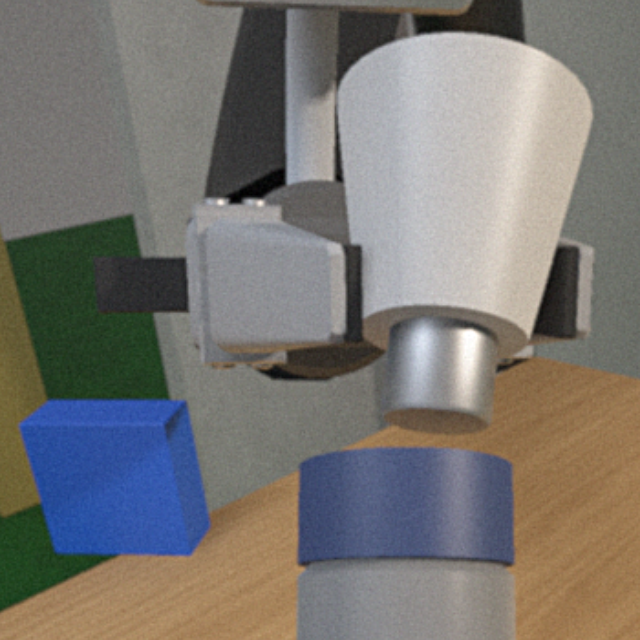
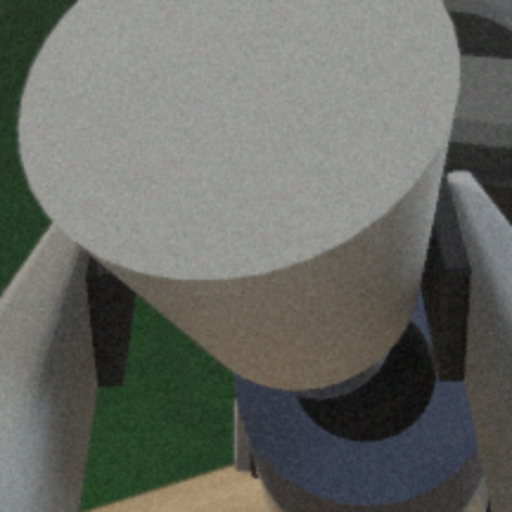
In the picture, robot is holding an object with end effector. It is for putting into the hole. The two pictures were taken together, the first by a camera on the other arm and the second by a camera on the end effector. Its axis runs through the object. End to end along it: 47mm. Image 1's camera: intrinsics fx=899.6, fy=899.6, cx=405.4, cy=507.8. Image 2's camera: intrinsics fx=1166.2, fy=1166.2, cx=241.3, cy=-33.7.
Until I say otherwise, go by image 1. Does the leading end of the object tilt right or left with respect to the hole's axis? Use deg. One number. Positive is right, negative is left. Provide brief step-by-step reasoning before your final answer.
Leading end at (436, 422)
30 mm back along its center line: (453, 223)
If it were straight, that would be at (435, 221)
The difference has a component of 18.8 px right
At about 6.84 px/mm, that's 18.8 / 6.84 = 2.7 mm
Its tail end leans asin(2.7 / 30) = 5° that way, so its leading end points left
Final answer: -5
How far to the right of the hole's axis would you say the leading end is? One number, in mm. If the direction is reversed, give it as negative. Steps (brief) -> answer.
Leading end at (436, 422), hole at (405, 468)
Gap along the axis ≈ 6.6 mm
Pushed straight in, it lands at (436, 467)
Its miss has a component of 30.3 px right
Scale that way ≈ 7.1 px/mm
Offset = 30.3 / 7.1 = 4.3 mm
Final answer: 4.3
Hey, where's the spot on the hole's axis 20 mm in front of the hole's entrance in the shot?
(405, 332)
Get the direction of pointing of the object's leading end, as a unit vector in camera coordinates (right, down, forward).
[-0.09, 0.99, -0.14]
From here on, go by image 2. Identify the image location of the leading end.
(323, 333)
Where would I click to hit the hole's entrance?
(363, 369)
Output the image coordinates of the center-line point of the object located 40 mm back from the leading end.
(249, 123)
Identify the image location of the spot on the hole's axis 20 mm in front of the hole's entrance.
(354, 284)
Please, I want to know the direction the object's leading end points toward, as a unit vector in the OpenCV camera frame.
[0.21, 0.68, 0.70]
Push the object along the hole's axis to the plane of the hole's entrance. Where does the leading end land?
(327, 359)
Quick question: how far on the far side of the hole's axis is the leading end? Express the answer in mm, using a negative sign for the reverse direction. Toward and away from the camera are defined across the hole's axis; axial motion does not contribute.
1.7
